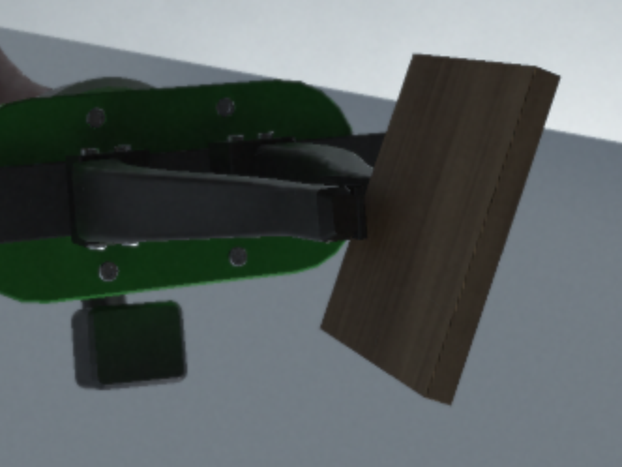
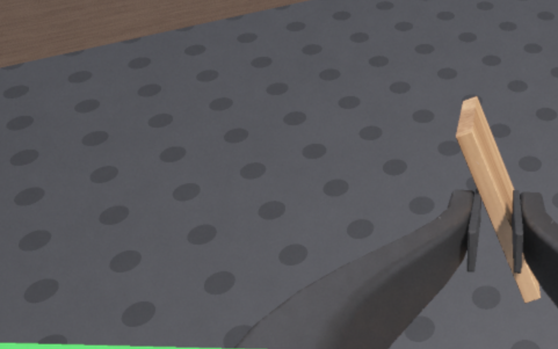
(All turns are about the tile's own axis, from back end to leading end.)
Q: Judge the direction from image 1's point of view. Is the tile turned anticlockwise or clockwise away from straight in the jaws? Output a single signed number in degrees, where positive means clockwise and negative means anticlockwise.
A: 23
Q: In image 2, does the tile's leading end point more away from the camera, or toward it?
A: away
